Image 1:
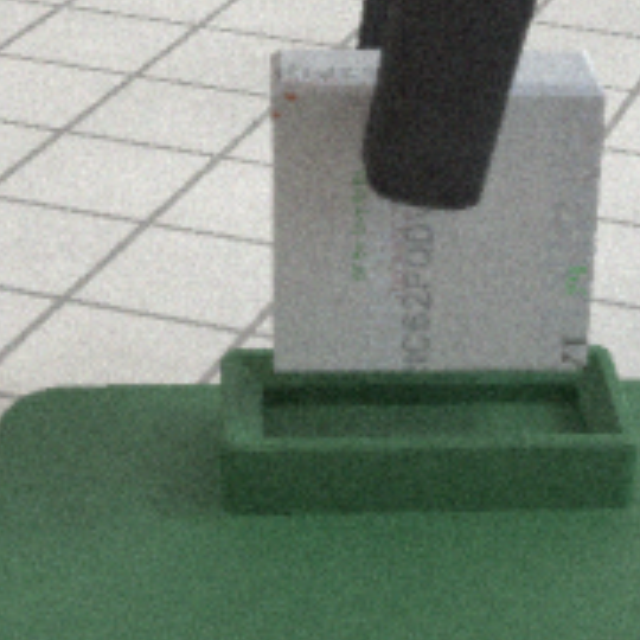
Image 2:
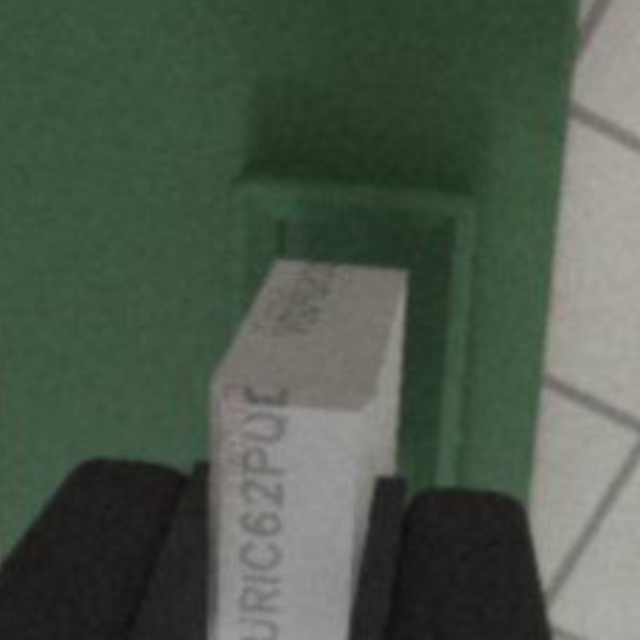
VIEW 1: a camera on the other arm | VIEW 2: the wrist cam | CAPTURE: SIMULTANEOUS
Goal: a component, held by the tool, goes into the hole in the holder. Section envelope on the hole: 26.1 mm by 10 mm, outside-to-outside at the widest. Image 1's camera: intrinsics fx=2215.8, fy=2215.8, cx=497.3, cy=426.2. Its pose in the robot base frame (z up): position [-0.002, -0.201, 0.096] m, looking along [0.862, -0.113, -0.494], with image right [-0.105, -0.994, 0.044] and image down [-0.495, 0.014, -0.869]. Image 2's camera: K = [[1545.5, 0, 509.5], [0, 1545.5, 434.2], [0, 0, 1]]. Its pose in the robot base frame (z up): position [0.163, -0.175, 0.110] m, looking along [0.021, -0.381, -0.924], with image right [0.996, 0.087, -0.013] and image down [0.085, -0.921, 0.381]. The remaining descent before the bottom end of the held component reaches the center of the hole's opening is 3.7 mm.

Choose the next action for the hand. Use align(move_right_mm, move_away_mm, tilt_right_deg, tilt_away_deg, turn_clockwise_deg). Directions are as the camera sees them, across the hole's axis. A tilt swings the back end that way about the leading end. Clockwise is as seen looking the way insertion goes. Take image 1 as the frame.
align(-0.1, 0.0, 0, 0, 0)

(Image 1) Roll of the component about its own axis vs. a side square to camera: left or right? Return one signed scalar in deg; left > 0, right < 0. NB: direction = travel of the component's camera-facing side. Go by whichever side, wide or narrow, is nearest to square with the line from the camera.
-5
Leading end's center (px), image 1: (427, 351)
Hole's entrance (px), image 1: (424, 392)
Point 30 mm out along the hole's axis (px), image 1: (436, 35)
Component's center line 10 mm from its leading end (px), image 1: (430, 237)
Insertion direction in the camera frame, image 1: [-0.04, 0.87, 0.49]
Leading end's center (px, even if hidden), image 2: (335, 435)
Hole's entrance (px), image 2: (341, 414)
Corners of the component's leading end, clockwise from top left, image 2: (289, 267), (396, 277), (377, 589), (278, 581)
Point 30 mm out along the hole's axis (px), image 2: (275, 626)
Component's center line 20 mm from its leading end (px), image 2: (293, 572)
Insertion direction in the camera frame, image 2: [0.01, -0.38, 0.92]
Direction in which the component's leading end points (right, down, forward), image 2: [0.01, -0.38, 0.92]
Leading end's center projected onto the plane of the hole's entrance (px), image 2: (341, 415)
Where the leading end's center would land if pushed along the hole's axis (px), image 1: (426, 392)
